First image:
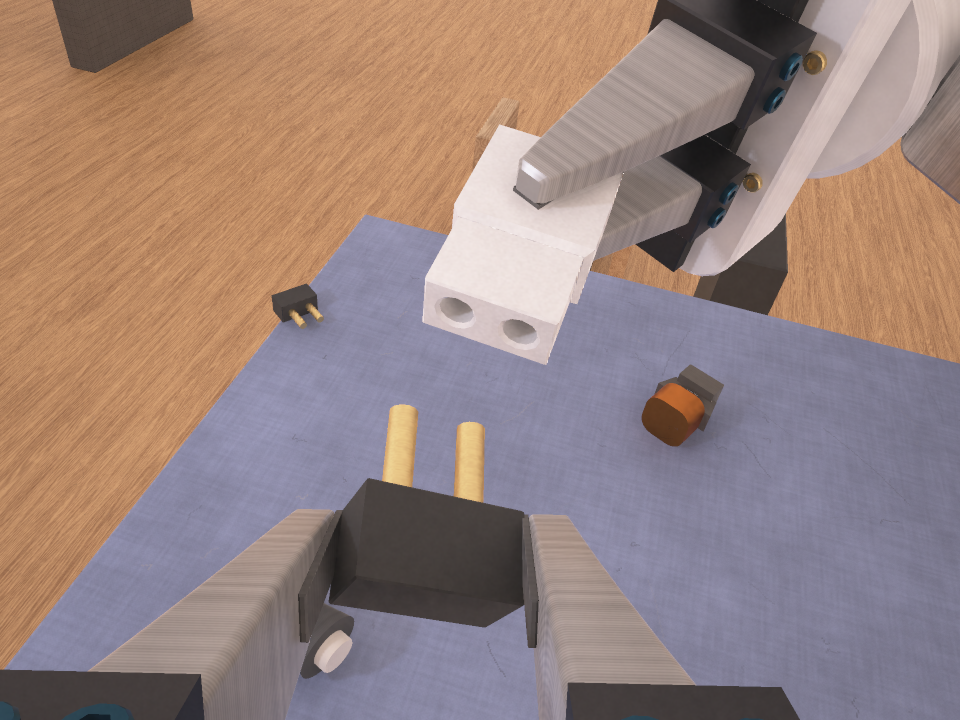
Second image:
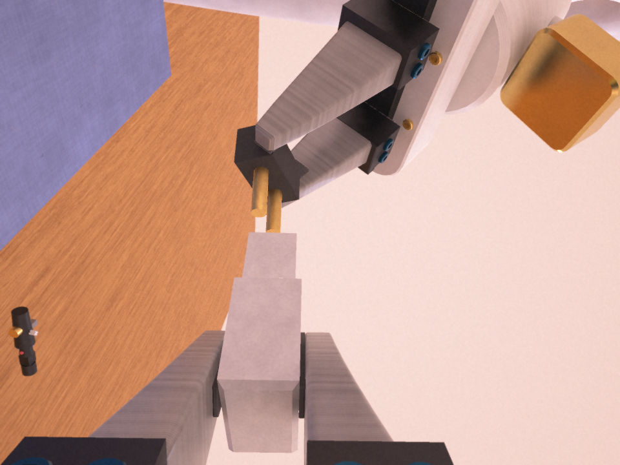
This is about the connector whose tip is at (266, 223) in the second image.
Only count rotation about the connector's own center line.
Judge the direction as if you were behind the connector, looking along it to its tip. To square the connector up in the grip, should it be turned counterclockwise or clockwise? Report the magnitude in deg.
25° counterclockwise
